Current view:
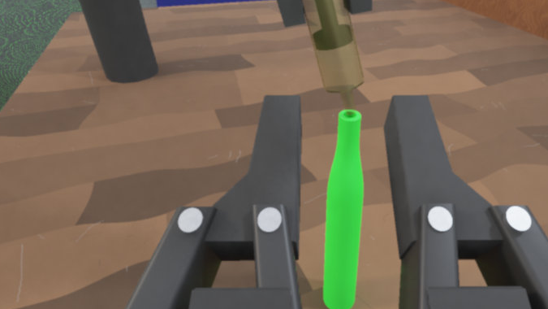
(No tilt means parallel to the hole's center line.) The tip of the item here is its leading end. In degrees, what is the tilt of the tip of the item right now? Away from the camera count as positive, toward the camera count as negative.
-2.8°

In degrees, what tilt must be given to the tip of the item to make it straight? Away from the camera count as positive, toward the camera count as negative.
+2.8°

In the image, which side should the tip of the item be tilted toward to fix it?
Left

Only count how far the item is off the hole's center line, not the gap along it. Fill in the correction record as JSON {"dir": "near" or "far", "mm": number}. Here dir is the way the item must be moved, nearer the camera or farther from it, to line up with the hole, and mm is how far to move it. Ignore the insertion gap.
{"dir": "far", "mm": 2.1}
